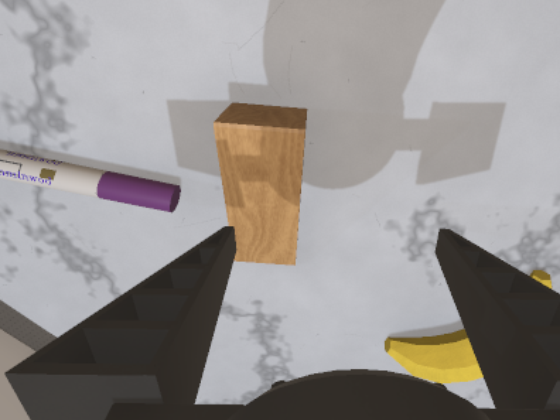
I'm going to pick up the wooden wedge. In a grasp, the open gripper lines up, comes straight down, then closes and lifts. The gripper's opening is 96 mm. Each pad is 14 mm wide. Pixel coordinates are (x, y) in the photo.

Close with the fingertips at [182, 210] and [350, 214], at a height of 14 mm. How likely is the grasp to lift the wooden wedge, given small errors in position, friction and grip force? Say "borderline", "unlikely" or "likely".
likely
